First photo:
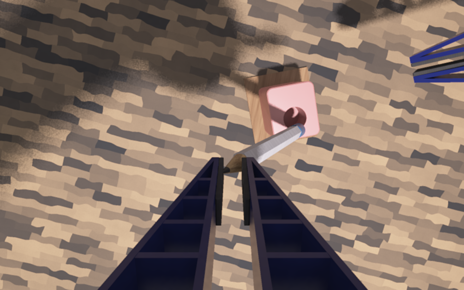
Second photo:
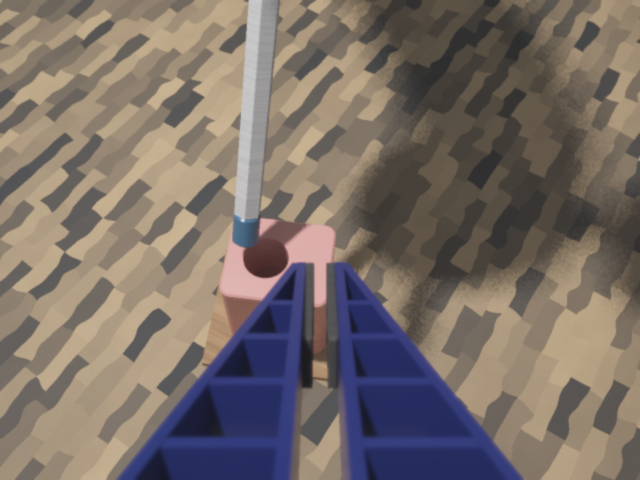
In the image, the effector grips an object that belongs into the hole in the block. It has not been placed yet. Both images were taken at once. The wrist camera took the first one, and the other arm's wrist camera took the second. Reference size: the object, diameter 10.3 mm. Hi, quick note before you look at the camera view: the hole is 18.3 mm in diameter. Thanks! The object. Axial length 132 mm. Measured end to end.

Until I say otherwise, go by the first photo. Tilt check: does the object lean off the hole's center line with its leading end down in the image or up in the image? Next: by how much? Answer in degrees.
2° up
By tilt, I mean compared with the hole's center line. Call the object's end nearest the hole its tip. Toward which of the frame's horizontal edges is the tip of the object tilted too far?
Toward the top edge
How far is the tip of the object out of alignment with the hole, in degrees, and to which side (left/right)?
28 degrees, right
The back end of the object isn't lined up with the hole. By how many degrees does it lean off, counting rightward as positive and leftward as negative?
-28°
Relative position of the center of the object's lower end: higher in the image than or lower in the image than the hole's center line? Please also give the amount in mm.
8 mm lower
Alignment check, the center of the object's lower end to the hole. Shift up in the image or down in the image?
up
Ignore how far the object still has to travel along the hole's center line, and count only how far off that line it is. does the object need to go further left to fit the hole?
yes
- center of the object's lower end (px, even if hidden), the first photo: (299, 129)
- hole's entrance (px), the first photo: (295, 118)
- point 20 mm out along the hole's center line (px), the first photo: (301, 120)
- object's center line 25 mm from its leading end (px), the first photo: (290, 134)
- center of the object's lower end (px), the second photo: (245, 241)
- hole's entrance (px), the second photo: (266, 257)
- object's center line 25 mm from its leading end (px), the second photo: (249, 185)
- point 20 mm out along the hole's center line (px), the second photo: (263, 232)
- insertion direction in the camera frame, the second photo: [-0.02, 0.49, 0.87]
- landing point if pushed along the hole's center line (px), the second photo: (247, 254)
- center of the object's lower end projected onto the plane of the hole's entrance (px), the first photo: (295, 128)
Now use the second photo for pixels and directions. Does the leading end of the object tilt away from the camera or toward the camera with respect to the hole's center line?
toward
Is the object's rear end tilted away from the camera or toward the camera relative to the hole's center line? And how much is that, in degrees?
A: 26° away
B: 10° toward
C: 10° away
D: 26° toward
A
